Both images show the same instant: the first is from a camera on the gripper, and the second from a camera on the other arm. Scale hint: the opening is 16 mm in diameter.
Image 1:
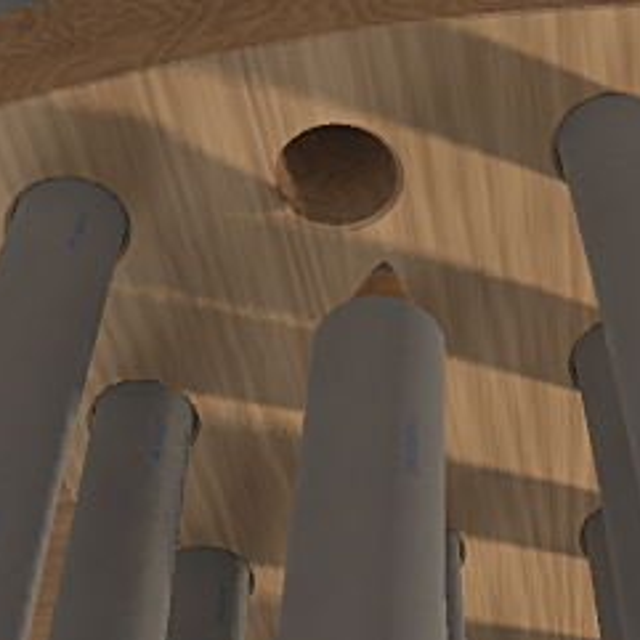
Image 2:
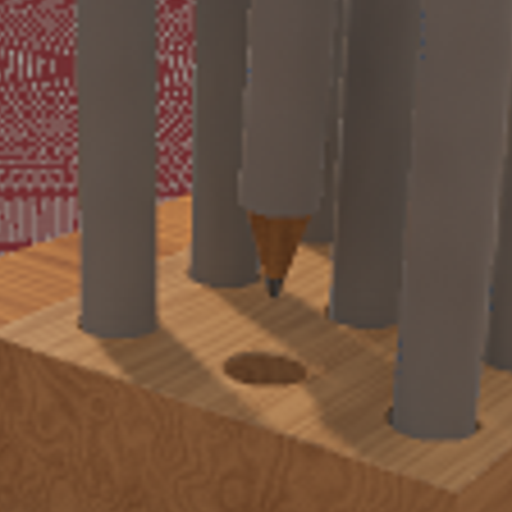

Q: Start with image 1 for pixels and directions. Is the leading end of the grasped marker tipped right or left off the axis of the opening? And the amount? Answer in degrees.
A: 3° right

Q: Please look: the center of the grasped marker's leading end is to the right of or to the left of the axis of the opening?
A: right

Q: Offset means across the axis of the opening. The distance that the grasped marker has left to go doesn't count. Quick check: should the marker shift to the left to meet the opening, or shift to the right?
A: It should shift to the left.

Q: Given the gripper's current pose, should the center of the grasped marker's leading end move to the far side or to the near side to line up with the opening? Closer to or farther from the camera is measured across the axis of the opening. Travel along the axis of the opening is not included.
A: near side
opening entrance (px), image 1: (335, 178)
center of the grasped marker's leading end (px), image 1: (384, 266)
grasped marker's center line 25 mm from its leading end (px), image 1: (377, 375)
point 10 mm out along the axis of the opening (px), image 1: (334, 213)
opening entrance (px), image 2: (267, 368)
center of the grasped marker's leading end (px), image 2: (273, 297)
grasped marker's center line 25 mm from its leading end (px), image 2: (281, 175)
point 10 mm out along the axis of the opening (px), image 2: (268, 320)
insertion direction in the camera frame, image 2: [-0.05, 0.91, 0.41]
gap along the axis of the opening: 10.9 mm
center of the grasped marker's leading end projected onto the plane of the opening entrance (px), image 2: (271, 348)
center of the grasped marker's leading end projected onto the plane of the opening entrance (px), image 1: (383, 226)

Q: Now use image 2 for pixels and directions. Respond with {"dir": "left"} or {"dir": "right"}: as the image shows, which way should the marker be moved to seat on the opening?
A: {"dir": "left"}

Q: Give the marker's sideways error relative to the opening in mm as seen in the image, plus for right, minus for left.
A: +0.7 mm
